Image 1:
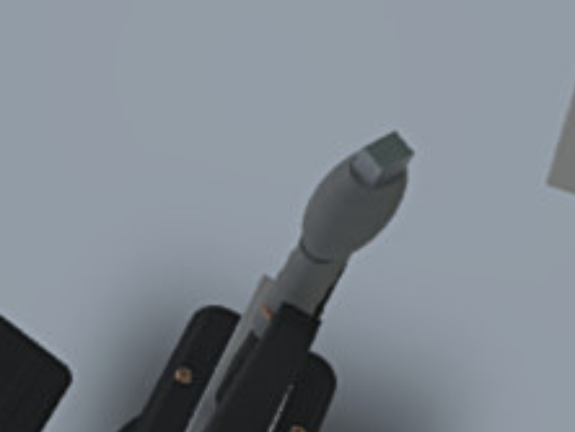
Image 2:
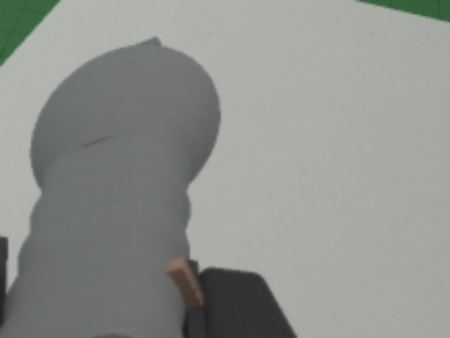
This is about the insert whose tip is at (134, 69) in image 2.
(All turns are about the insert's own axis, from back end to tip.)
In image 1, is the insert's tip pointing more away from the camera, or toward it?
toward

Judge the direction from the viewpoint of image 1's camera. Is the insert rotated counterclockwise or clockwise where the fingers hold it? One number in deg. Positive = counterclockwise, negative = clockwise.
-29.1

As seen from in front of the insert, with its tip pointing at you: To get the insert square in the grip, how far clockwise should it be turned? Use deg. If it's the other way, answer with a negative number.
-29.1

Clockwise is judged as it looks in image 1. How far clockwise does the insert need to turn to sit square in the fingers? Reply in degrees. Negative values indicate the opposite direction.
-29.1

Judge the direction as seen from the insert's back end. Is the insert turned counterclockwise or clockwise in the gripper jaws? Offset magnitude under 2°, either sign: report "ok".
counterclockwise
